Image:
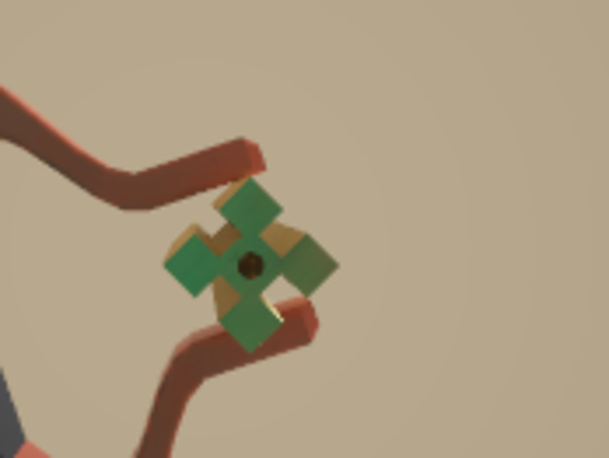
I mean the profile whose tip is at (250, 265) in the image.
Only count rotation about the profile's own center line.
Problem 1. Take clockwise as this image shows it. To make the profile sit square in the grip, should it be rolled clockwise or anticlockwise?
Clockwise
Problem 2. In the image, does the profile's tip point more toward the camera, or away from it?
Toward
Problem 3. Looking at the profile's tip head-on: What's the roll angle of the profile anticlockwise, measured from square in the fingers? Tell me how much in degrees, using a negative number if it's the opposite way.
26
